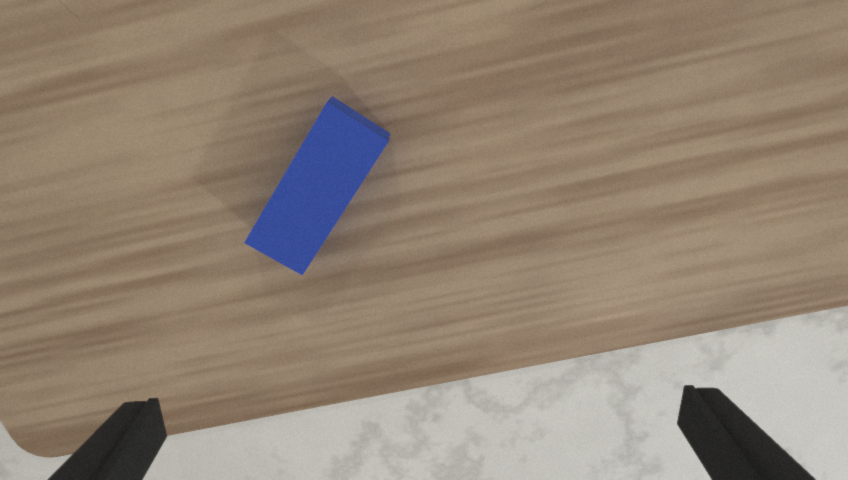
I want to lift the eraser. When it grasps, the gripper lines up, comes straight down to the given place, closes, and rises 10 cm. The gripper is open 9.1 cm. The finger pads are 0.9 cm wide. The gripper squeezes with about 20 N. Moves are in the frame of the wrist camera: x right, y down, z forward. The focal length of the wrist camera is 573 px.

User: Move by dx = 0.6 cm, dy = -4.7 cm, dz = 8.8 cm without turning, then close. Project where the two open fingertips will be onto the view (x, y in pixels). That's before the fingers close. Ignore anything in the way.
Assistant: (303, 190) and (578, 185)

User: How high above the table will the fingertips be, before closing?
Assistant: 0.6 cm

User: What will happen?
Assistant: A finger hits the eraser on the way in.
